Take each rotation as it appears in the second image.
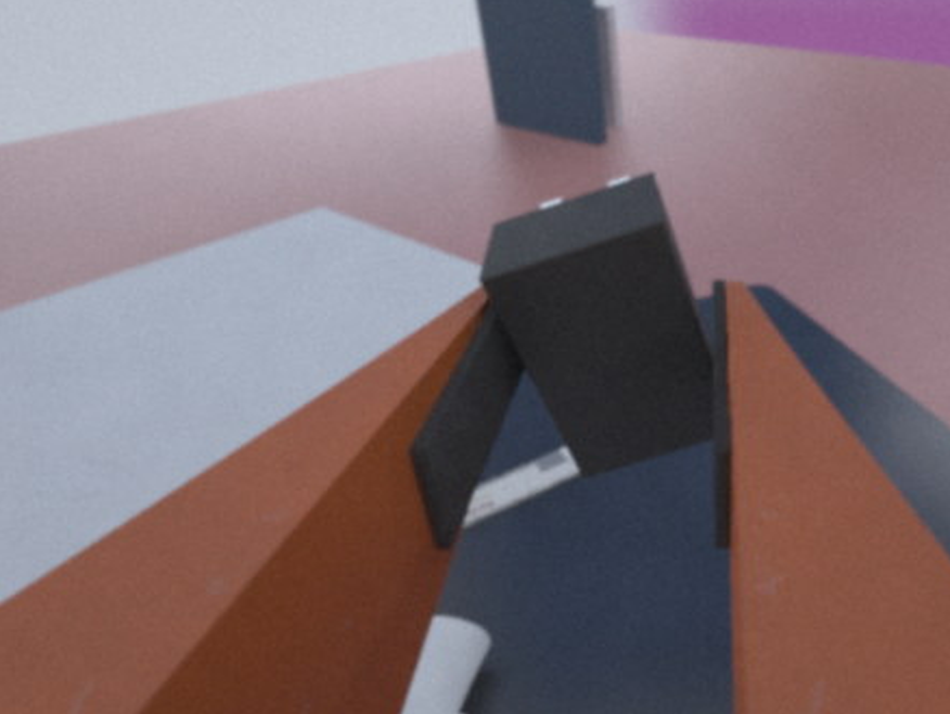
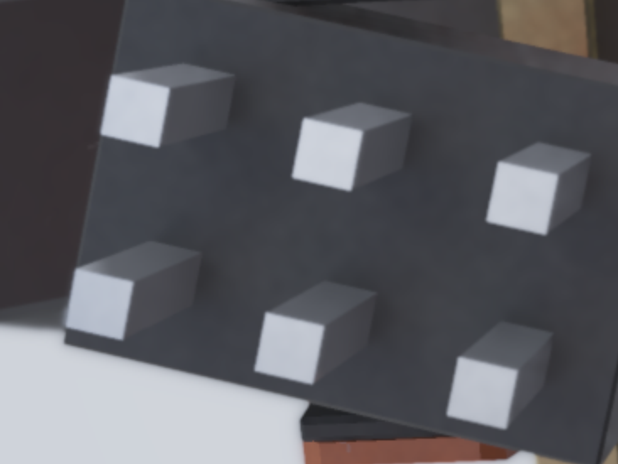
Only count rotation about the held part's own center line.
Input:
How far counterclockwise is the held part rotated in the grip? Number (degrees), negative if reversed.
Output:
-14.9
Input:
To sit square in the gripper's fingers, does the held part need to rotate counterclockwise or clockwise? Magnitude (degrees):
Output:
14.9° counterclockwise
